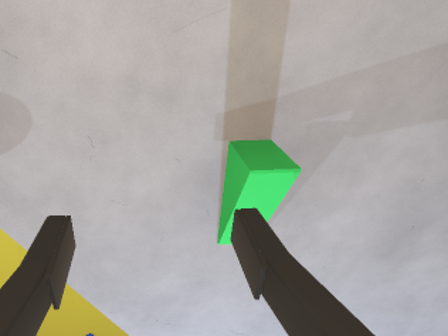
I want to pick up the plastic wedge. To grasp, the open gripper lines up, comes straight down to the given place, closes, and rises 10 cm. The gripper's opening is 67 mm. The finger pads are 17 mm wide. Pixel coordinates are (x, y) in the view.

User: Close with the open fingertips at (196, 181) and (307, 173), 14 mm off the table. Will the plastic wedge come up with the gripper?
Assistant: Yes
